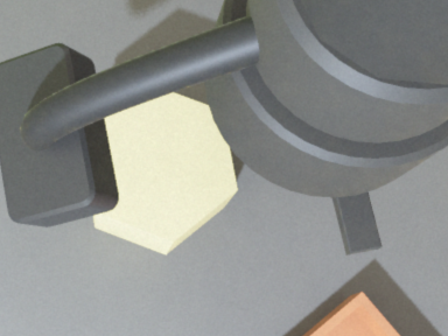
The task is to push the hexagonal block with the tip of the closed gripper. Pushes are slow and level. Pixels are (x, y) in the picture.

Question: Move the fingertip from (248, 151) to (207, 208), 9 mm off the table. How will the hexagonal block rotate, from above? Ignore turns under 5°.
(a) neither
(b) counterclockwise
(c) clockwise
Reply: c

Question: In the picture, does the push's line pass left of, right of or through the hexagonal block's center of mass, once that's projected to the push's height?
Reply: Right of it

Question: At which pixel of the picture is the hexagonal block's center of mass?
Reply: (156, 171)

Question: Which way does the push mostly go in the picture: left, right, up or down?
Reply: down
